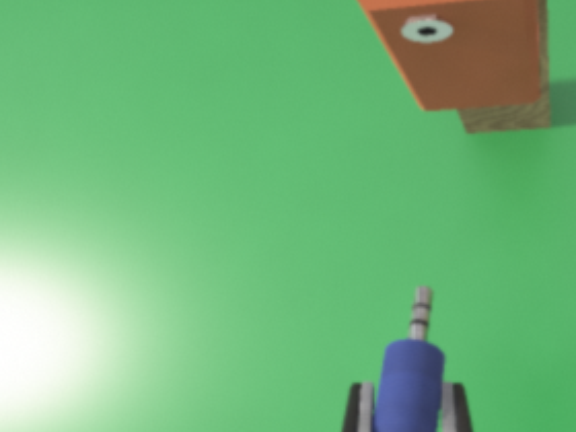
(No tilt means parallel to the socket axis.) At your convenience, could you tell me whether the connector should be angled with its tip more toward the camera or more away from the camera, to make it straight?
Toward

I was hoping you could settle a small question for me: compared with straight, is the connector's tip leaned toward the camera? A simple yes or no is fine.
No

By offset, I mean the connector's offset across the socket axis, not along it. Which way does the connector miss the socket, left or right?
left

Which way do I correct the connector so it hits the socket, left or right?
right

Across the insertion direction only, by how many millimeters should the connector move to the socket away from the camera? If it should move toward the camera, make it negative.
-2.8 mm

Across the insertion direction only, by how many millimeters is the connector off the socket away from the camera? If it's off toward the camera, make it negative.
+2.8 mm

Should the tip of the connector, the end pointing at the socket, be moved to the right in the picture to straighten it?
No

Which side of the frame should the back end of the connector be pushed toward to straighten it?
Right

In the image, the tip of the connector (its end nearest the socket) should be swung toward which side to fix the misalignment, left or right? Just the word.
left
